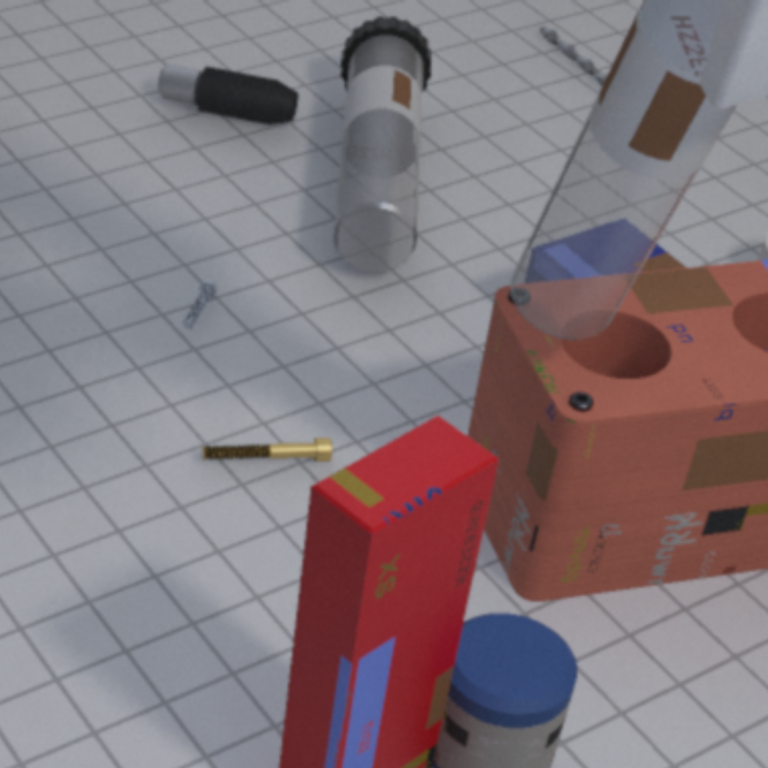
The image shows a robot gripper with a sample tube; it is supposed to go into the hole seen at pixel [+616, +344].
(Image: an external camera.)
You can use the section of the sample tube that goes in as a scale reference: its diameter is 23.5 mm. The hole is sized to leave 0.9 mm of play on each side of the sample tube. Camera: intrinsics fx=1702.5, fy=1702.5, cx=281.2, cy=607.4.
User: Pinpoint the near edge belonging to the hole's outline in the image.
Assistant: (608, 377)
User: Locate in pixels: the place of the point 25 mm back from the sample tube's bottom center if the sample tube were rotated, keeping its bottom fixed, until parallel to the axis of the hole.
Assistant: (584, 196)
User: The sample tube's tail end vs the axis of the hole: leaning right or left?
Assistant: Right
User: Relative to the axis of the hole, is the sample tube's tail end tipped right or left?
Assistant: Right
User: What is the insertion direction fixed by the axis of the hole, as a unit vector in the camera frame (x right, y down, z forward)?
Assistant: [-0.07, 0.69, 0.72]
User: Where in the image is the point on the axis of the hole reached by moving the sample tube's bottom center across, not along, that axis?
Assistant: (631, 285)
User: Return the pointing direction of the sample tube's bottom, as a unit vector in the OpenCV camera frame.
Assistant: [-0.18, 0.45, 0.87]
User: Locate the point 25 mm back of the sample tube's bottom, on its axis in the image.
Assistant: (601, 221)
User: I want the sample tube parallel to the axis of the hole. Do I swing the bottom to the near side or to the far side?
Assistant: Near side
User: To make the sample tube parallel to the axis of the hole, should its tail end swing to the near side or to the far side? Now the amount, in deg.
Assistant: 14° to the far side
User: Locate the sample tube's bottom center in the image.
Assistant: (561, 297)
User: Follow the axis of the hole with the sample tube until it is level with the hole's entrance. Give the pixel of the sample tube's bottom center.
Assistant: (548, 356)
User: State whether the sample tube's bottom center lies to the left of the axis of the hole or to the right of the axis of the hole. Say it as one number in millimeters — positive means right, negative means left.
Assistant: -13.9
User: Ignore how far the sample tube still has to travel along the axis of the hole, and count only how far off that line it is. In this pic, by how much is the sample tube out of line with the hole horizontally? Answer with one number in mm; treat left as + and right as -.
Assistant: +13.9 mm
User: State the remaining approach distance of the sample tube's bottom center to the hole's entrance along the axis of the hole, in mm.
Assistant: 16.0 mm
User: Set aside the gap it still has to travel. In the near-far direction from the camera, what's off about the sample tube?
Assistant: It's too near the camera.
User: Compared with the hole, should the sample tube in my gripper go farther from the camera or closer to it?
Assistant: It should go farther from the camera.
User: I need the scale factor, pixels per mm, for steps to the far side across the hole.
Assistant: 2.6
